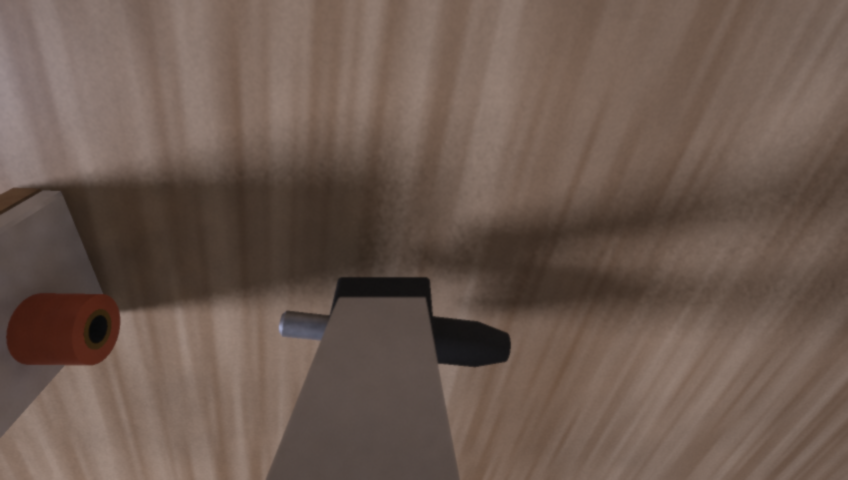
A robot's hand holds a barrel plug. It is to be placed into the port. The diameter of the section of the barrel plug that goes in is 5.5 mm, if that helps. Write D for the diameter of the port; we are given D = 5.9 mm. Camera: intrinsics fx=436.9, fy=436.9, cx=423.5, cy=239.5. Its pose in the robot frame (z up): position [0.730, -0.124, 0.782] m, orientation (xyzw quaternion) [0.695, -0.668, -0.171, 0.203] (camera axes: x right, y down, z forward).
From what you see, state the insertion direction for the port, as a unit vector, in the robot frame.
[0.00, 1.00, 0.00]
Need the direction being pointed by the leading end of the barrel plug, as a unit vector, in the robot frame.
[0.15, 0.99, 0.03]
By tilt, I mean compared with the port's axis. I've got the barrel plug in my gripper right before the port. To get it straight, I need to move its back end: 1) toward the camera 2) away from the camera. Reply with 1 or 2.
1
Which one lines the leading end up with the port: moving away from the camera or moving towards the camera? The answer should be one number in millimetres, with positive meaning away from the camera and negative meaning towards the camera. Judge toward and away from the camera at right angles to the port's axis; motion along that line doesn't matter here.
1.3
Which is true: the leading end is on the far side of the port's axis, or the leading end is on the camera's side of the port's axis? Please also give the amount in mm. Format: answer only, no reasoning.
1.3 mm to the camera's side
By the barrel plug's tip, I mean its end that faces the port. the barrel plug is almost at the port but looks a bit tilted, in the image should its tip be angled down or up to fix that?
its tip should be angled down.
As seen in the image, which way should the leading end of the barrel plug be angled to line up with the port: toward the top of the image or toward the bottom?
bottom
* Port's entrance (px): (98, 329)
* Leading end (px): (280, 323)
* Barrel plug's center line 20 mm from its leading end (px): (375, 333)
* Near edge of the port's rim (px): (88, 329)
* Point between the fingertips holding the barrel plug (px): (385, 326)
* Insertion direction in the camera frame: [-1.00, -0.02, -0.05]
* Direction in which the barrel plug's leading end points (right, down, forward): [-0.98, -0.14, -0.15]
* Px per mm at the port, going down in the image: 5.0
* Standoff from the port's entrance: 37.7 mm
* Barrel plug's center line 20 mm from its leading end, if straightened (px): (376, 324)
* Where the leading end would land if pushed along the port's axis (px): (95, 320)
